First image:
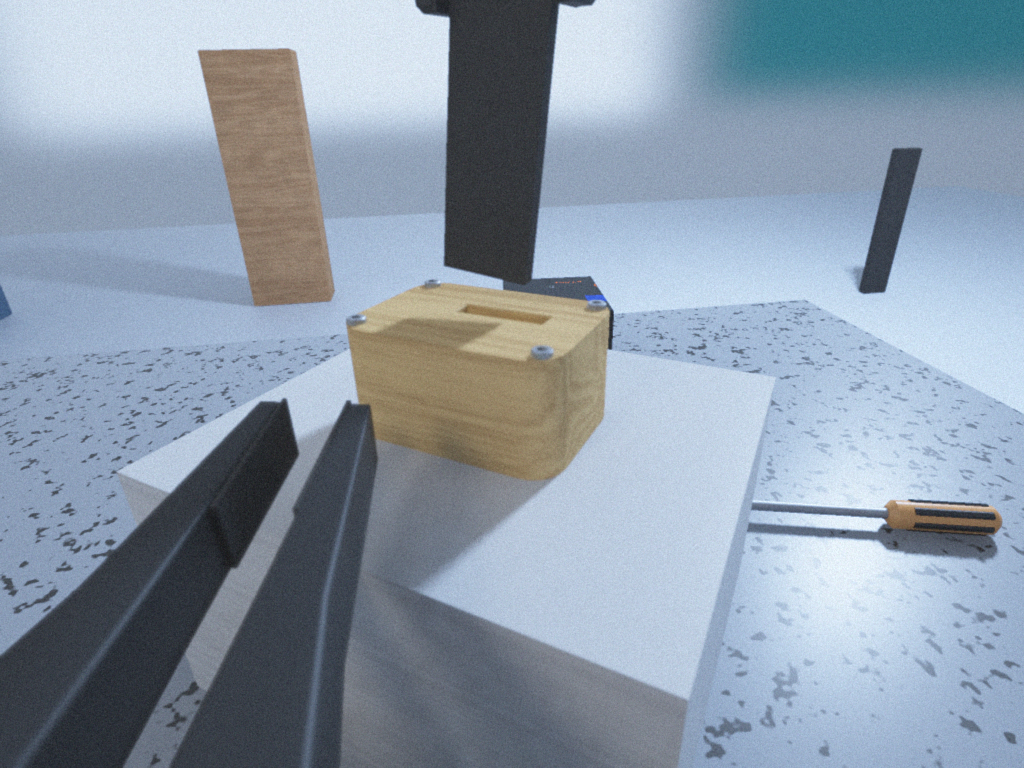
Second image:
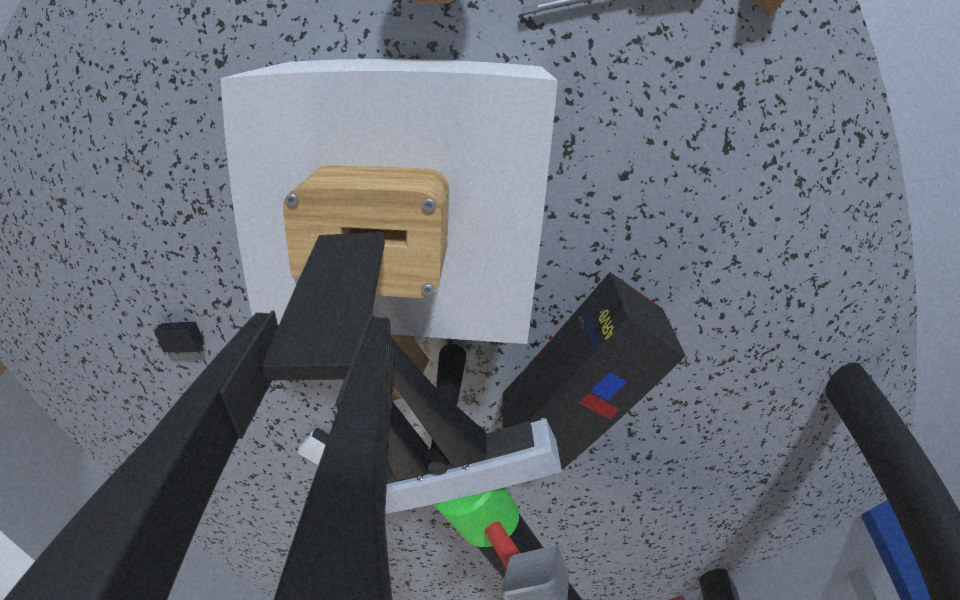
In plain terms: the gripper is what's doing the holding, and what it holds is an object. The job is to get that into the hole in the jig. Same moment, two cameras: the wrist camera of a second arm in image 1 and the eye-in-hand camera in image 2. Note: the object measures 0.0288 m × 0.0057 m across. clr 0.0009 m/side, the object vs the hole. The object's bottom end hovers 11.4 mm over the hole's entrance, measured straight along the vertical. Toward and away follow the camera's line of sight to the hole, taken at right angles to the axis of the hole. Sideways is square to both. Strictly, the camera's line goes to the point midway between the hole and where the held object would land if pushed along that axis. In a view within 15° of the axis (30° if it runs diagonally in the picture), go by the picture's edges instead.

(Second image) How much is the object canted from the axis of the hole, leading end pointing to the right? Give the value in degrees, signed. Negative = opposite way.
-6
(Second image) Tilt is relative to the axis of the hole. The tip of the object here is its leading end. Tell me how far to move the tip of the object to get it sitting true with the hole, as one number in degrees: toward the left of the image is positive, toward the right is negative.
-6°
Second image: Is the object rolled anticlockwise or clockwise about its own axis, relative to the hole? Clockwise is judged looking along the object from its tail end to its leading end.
anticlockwise
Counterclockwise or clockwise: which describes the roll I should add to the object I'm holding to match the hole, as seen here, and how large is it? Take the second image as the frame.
Clockwise, 3°.
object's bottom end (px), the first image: [487, 273]
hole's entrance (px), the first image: [502, 313]
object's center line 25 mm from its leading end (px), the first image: [492, 193]
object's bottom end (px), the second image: [351, 239]
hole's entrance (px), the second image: [373, 237]
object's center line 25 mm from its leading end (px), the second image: [343, 265]
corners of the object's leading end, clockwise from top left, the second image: [319, 234], [384, 231], [384, 243], [320, 246]
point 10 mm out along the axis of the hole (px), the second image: [368, 246]
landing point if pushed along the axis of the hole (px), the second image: [358, 229]
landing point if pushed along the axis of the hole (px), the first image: [488, 307]
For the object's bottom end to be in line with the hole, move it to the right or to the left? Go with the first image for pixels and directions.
right
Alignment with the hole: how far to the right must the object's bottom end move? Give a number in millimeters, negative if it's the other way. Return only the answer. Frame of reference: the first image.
4.3
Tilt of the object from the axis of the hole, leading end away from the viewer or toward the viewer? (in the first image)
away
